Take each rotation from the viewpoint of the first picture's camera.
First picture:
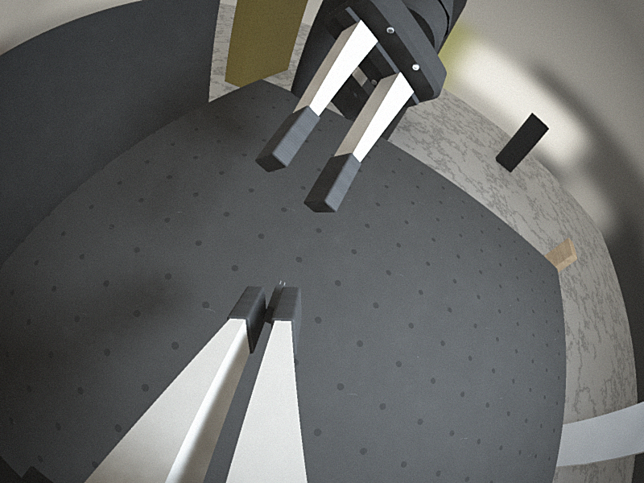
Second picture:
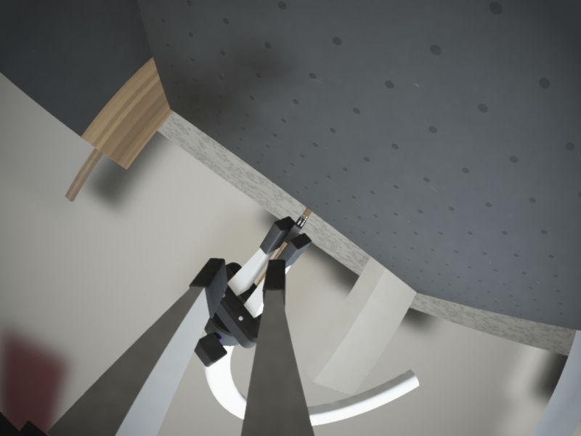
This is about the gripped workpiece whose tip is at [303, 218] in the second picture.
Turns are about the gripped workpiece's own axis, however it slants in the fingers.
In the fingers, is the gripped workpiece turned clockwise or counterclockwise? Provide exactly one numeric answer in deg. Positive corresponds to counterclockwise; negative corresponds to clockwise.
-22

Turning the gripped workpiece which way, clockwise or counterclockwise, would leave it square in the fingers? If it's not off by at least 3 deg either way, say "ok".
Counterclockwise
